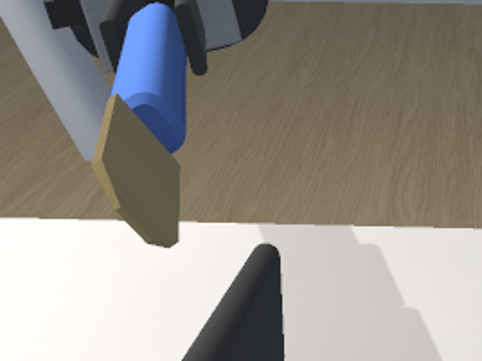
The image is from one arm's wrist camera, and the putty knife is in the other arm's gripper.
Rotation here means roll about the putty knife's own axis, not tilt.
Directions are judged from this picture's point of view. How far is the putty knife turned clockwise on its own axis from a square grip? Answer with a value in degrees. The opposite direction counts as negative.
-22

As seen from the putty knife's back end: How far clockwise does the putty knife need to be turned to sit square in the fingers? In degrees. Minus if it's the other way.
-22

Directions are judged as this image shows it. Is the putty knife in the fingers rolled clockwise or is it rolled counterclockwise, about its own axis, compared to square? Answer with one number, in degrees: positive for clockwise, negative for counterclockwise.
-22
